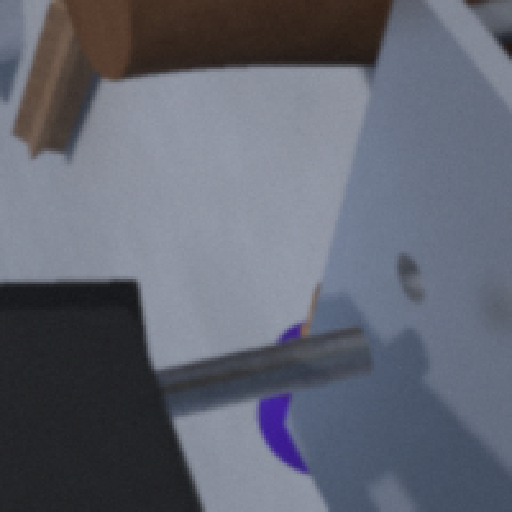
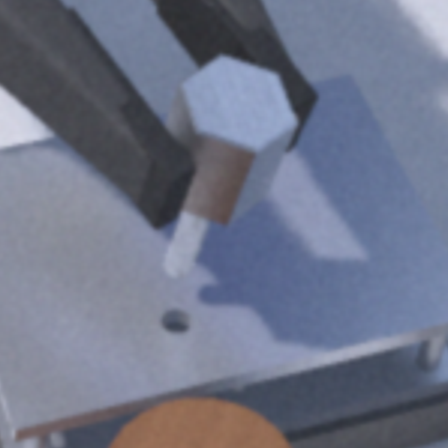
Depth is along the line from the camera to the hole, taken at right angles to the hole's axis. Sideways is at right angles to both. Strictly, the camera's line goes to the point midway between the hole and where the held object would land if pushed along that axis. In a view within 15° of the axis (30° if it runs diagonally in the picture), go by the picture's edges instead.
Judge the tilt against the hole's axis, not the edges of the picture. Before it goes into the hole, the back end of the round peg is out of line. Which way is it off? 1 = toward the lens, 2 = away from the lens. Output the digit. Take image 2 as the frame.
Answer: 1
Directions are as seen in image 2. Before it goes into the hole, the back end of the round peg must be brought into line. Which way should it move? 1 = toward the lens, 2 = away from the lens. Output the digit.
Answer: 2
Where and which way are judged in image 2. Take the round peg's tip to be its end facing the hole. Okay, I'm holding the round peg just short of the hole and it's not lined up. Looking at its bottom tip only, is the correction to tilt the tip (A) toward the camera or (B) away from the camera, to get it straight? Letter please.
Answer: A
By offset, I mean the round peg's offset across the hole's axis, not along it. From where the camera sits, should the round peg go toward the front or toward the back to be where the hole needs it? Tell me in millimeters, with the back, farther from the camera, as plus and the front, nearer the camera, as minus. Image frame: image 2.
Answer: -5.9 mm
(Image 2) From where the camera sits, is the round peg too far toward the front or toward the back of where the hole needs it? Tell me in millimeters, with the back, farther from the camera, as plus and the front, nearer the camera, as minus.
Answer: +5.9 mm
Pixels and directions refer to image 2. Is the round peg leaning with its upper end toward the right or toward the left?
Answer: Its upper end is leaning toward the right.
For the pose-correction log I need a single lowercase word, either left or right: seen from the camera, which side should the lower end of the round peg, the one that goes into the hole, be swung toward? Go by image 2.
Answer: right
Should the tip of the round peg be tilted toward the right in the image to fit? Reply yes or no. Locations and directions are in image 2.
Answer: yes
